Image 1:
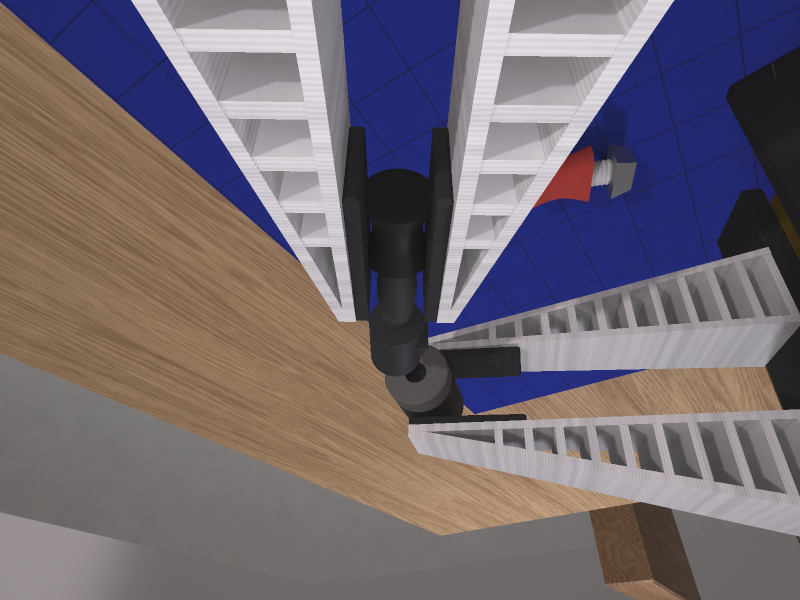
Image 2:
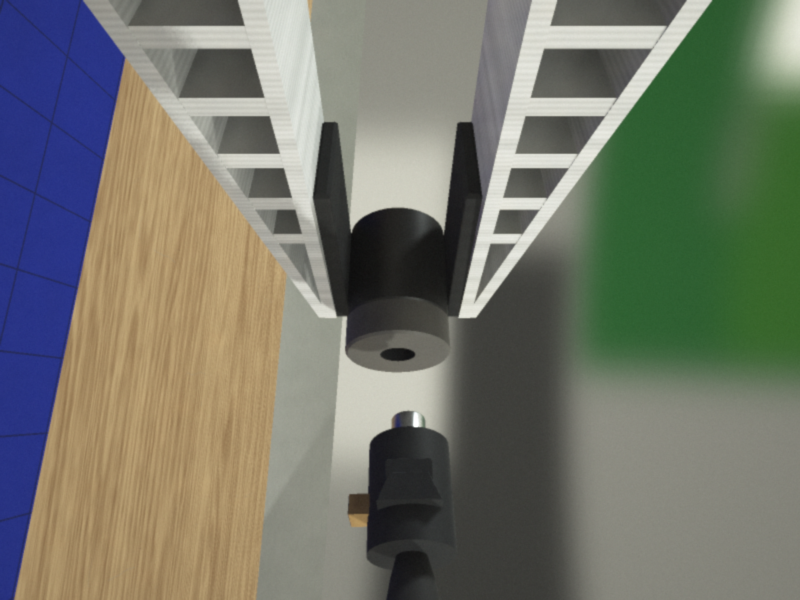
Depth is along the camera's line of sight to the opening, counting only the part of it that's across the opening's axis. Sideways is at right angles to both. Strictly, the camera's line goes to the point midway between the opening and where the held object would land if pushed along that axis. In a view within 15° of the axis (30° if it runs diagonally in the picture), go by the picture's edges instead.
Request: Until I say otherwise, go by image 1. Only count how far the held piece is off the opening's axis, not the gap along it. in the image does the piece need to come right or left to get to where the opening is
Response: right
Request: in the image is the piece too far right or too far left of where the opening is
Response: too far left
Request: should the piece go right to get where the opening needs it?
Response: yes
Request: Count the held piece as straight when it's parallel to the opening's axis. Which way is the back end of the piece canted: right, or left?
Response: It's canted right.
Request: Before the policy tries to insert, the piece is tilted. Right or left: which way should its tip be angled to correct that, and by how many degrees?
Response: Right, 14 degrees
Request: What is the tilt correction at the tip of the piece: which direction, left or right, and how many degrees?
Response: Right, 14°
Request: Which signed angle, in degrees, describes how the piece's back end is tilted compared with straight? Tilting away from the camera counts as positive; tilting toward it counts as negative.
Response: -9°
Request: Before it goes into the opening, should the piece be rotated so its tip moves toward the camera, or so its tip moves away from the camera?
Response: It should be rotated so its tip moves toward the camera.
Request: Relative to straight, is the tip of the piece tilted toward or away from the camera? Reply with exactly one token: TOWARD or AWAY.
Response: AWAY
